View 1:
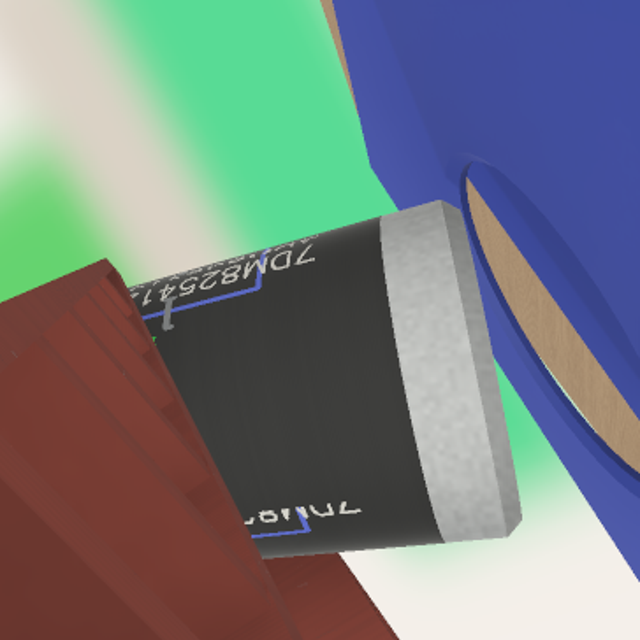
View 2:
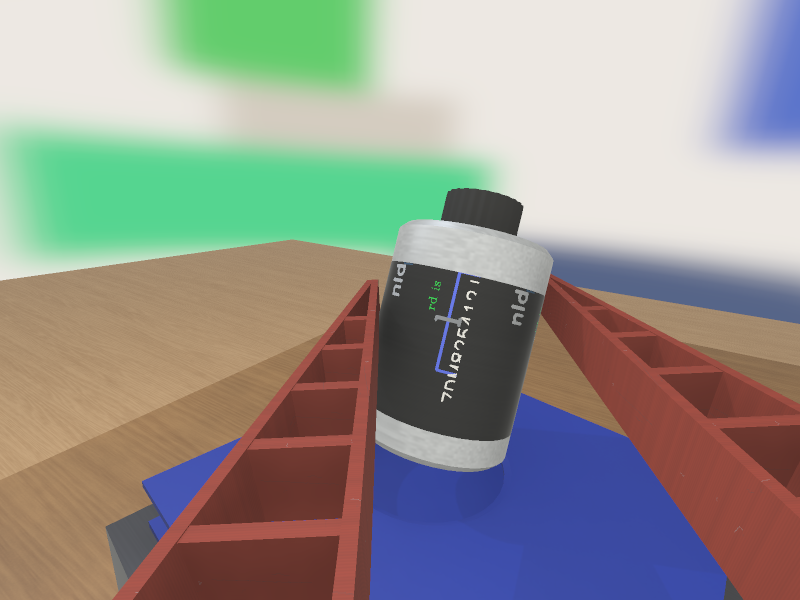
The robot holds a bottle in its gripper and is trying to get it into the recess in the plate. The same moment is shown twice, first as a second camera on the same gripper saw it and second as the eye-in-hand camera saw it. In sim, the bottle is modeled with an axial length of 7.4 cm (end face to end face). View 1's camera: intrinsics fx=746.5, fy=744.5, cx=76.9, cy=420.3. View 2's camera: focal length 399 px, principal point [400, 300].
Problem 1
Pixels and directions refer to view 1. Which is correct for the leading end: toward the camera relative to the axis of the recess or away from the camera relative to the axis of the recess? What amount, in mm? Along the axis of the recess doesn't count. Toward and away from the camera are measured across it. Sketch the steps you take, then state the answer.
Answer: View 1: leading end at [490, 364], recess at [547, 328]
View 2: leading end at [427, 436], recess at [425, 455]
Let g be the gap along the axis, d the offset away from view 1's camera, and s the offset downward in view 1
s ≈ 0.9 mm
In view 1 it looks 7.9 mm out along the axis: 0.98 g + 0.21 d = 7.9
In view 2 it looks 0.2 mm across the axis (right is positive): -0.66 d - 0.75 s = 0.2
Solving: g = 8.3 mm, d = -1.3 mm
So: Toward, 1.3 mm
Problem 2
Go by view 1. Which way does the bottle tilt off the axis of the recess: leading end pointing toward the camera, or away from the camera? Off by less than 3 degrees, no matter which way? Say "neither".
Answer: Toward
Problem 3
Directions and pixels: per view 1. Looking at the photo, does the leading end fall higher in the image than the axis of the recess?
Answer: No
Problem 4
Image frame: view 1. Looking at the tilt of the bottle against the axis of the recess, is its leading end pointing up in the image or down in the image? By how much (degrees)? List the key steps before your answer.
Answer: Leading end at [490, 364]
30 mm back along its center line: [272, 404]
If it were straight, that would be at [287, 460]
The difference has a component of 58.4 px up in the image
At about 6.61 px/mm, that's 58.4 / 6.61 = 8.8 mm
Its back end leans asin(8.8 / 30) = 17° that way, so its leading end points down in the image
So: Down, 17 degrees
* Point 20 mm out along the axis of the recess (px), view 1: [403, 398]
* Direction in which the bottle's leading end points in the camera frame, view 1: [0.87, -0.17, -0.47]
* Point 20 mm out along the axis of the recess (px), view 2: [430, 400]
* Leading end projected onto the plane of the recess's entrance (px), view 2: [425, 459]
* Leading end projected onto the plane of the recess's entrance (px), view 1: [554, 333]
